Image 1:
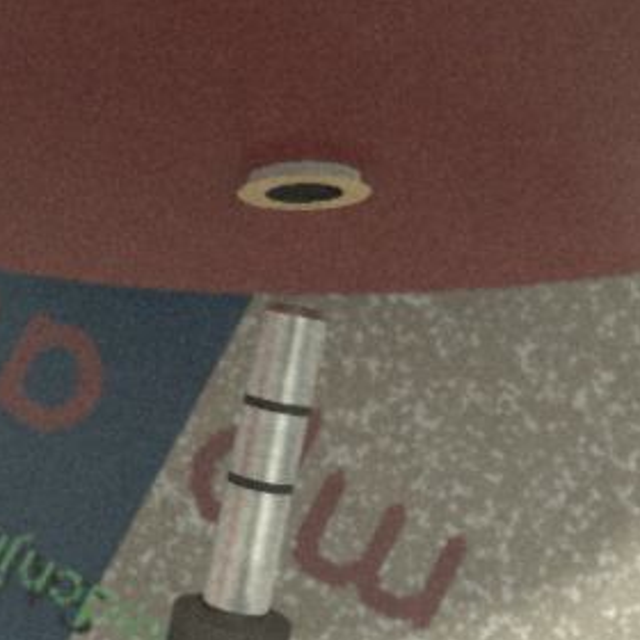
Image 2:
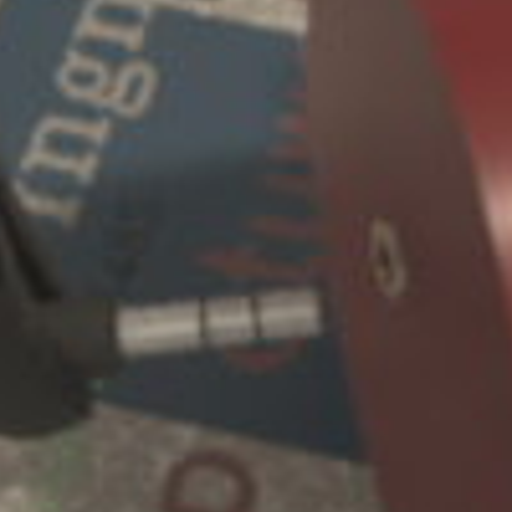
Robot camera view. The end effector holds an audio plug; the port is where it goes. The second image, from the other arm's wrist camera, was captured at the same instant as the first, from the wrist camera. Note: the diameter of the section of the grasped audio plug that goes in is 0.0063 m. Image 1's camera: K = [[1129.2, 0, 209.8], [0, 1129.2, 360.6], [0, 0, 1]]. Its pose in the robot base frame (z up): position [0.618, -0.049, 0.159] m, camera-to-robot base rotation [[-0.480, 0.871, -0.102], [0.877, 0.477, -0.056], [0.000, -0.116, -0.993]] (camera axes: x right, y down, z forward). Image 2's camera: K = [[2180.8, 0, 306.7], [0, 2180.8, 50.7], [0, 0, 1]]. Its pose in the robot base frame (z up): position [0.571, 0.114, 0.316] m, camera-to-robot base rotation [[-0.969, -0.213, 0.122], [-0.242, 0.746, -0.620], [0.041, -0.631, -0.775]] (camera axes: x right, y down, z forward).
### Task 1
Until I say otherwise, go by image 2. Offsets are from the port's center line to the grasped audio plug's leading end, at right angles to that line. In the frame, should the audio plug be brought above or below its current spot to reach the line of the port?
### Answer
Above
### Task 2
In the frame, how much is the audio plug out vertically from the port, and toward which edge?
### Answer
5.1 mm, toward the bottom edge
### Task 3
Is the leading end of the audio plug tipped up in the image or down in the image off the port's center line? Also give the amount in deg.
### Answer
down, 4°
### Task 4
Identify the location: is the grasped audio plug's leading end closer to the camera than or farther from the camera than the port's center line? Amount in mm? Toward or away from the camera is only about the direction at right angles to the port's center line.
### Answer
farther, 8.2 mm
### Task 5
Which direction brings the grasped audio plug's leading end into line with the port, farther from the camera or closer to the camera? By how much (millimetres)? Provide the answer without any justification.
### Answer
closer, 8.2 mm
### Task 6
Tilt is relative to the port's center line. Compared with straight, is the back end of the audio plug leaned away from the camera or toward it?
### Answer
Away from the camera
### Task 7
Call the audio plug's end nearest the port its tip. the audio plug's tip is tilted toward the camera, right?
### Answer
yes
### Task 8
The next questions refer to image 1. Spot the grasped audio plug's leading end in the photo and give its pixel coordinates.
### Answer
(297, 305)
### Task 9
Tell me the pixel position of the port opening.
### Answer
(304, 193)
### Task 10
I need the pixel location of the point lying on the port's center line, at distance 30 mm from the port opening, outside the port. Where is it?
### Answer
(307, 544)
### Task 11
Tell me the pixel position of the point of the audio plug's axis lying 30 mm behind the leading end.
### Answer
(233, 612)
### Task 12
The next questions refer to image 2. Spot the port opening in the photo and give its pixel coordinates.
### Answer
(385, 260)
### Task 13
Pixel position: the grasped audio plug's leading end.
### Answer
(324, 310)
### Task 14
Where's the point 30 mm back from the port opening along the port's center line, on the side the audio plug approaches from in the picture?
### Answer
(173, 302)
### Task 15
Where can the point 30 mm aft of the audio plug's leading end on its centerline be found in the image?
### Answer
(116, 334)
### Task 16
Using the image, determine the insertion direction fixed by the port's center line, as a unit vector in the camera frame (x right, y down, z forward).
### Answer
[0.97, -0.17, 0.19]
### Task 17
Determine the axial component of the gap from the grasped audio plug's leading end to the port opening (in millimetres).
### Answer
8.2 mm
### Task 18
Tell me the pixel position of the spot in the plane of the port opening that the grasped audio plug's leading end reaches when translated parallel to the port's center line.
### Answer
(380, 298)
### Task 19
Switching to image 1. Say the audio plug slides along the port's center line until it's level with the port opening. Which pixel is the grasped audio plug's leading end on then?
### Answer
(296, 219)
